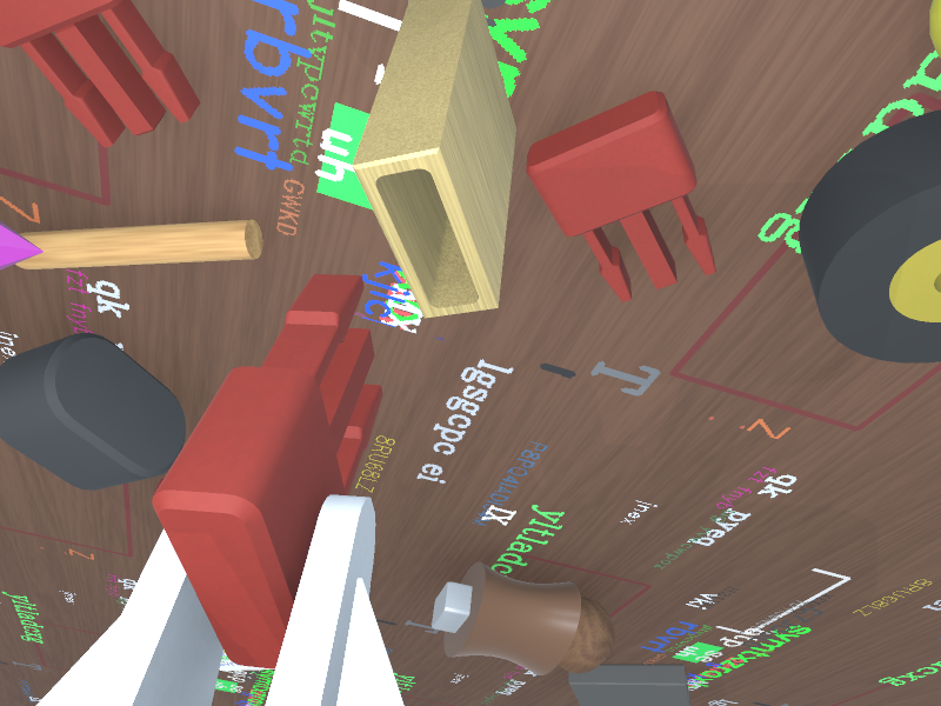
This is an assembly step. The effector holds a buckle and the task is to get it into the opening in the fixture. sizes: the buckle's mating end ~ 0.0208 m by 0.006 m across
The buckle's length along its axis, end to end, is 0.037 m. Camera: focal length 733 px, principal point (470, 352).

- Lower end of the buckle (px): (349, 339)
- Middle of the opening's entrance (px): (430, 244)
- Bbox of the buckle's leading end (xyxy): [311, 274, 383, 397]
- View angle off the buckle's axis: 41.2 degrees
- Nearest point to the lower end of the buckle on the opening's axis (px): (419, 299)
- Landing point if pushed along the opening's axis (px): (364, 285)
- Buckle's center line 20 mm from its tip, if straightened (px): (311, 478)

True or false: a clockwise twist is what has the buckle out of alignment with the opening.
True

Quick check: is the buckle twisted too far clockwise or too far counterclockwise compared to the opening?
clockwise

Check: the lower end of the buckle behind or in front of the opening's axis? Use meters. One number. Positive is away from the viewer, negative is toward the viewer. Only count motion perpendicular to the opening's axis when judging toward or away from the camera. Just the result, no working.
+0.0097

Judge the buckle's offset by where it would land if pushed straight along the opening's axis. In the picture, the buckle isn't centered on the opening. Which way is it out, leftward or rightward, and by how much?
Leftward, 6.9 mm

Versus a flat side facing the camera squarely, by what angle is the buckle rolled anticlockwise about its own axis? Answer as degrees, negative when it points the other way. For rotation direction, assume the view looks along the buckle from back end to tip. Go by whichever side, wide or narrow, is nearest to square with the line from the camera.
+27.4

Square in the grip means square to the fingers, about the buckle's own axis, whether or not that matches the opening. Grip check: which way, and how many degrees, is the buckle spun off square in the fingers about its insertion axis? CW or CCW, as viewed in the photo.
CCW 3.5°

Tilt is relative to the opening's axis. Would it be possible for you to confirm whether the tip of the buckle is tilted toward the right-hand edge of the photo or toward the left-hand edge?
It is tilted toward the right-hand edge.

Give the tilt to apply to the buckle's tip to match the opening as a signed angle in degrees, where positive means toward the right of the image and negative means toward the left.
-4.9°

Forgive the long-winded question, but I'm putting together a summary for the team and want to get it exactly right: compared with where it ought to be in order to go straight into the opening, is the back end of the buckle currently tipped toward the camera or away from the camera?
Toward

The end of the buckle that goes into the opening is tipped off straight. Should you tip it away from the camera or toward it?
toward
